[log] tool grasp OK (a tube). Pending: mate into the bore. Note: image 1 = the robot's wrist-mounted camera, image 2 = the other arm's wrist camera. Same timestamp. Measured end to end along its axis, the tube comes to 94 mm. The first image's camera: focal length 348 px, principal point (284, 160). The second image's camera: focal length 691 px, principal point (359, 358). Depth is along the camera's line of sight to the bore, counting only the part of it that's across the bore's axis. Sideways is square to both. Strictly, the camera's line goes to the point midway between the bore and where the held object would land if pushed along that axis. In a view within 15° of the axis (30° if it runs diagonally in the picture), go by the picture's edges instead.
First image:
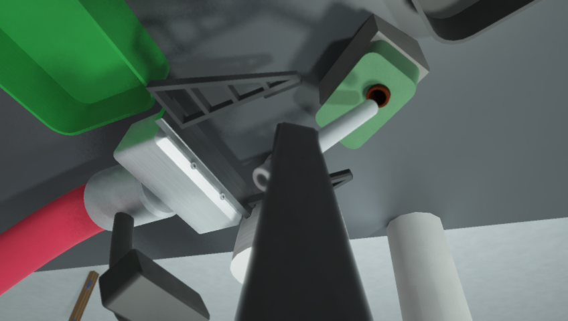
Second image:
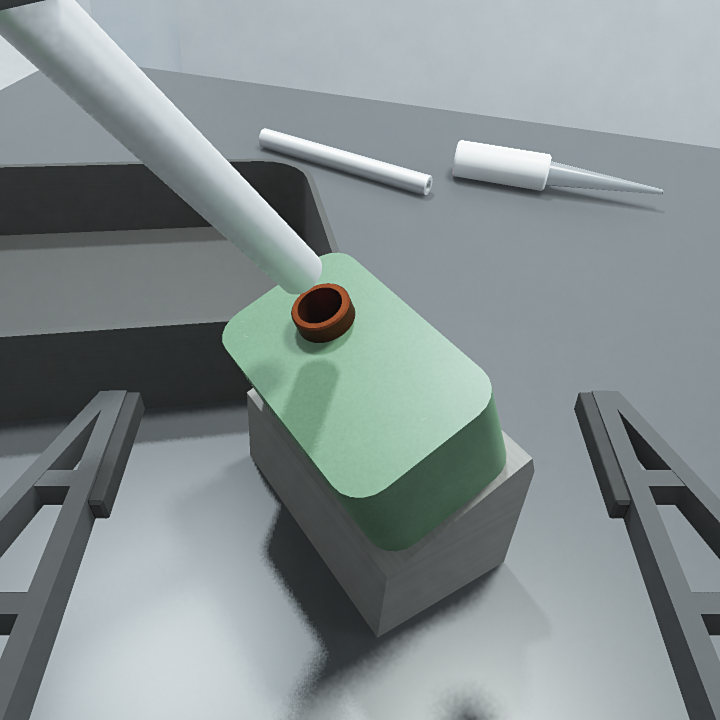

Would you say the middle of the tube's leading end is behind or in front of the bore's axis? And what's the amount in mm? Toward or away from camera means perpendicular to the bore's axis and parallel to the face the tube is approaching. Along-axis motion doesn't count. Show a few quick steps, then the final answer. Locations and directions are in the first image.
The first image: tip at (369, 107), bore at (377, 97)
The second image: tip at (301, 273), bore at (319, 305)
Let g be the gap along the axis, d the offset away from the first image's camera, and s the offset to the right in the first image
s ≈ -1.6 mm
In the first image it looks 6.5 mm out along the axis: 0.42 g + 0.91 d + 0.01 s = 6.5
In the second image it looks 7.3 mm out along the axis: 0.71 g - 0.6 d + 0.37 s = 7.3
Solving: g = 12.3 mm, d = 1.5 mm
Answer: 1.5 mm behind

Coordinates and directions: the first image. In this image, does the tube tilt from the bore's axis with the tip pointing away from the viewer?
yes
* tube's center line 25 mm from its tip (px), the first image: (349, 121)
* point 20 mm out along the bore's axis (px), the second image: (287, 238)
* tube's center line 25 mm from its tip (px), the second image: (227, 202)
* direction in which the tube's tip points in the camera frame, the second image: [0.44, 0.39, 0.81]
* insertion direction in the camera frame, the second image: [0.27, 0.58, 0.76]
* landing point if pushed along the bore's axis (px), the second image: (320, 312)
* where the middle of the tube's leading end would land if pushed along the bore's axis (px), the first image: (373, 98)

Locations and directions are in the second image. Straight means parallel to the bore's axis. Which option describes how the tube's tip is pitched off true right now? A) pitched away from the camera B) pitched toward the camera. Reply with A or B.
A

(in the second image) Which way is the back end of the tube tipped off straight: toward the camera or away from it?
The back end is tipped toward the camera.
